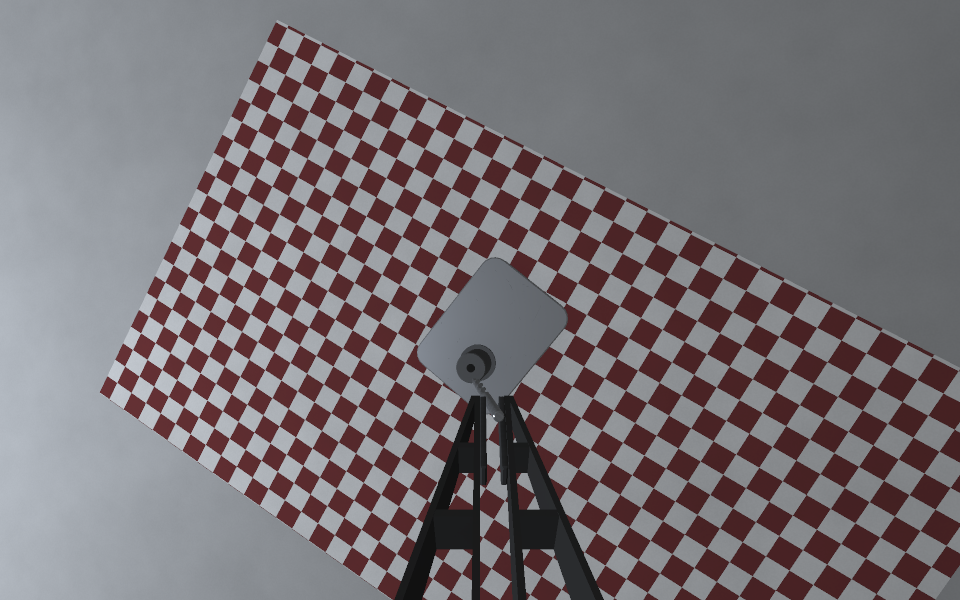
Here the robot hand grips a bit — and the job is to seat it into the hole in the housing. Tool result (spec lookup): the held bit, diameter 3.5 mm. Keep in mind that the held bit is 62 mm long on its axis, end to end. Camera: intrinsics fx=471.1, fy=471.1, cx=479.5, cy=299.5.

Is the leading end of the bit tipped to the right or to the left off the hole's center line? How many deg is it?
17° left
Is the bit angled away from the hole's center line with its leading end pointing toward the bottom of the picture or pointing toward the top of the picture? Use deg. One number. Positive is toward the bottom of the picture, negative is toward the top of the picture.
0
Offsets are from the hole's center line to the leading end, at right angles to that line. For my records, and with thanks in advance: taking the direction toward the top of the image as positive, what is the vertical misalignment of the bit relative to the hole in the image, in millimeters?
-5 mm
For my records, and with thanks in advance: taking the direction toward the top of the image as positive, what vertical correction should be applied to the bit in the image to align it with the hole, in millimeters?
+5 mm
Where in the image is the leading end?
[475, 380]
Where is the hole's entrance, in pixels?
[470, 368]
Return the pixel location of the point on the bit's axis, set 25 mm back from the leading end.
[483, 392]
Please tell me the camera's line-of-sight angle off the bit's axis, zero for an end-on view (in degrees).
12
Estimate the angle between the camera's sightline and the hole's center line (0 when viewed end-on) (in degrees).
14
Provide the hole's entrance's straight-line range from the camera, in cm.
21.7 cm
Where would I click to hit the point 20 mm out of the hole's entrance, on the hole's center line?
[461, 375]
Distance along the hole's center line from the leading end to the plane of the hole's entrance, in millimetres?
Hard to tell when looking along the axis: probably 0 to 19 mm. A look from the side would help.
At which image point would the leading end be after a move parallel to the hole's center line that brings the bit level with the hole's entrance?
[478, 378]
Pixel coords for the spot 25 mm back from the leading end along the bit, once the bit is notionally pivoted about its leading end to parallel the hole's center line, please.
[463, 392]
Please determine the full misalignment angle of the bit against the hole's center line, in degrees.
17
